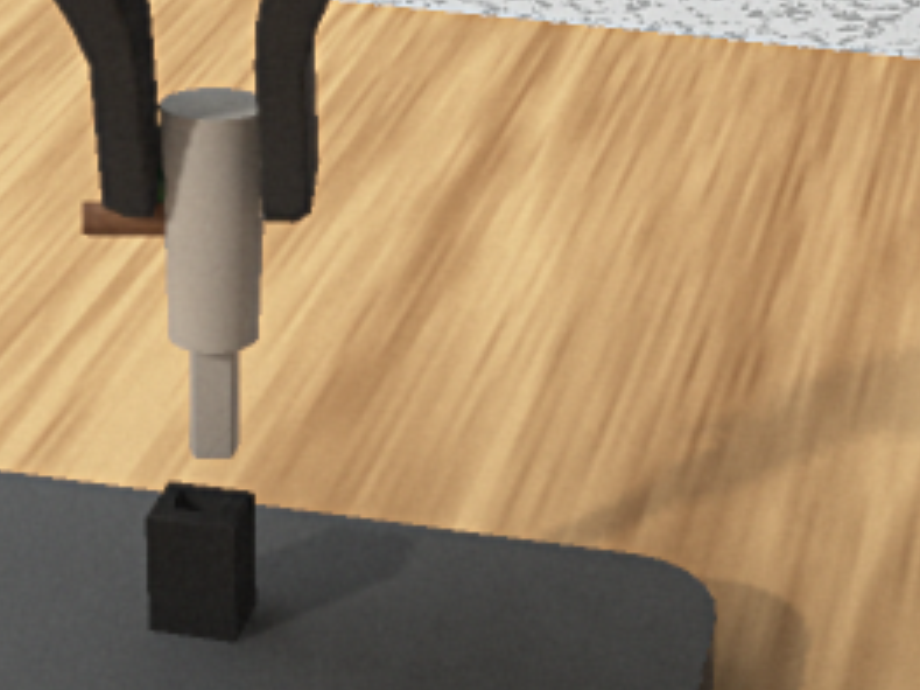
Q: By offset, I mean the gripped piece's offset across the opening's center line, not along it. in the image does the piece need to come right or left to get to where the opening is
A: left
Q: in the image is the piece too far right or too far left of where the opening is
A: too far right
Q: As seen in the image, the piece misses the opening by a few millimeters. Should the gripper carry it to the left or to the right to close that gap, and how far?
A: To the left, 1.4 mm
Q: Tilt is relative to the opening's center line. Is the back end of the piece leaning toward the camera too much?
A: No
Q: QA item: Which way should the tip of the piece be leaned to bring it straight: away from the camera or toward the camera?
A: The tip should be leaned 4° away from the camera.
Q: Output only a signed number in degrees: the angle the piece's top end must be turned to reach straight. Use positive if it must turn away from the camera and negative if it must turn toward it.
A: -4
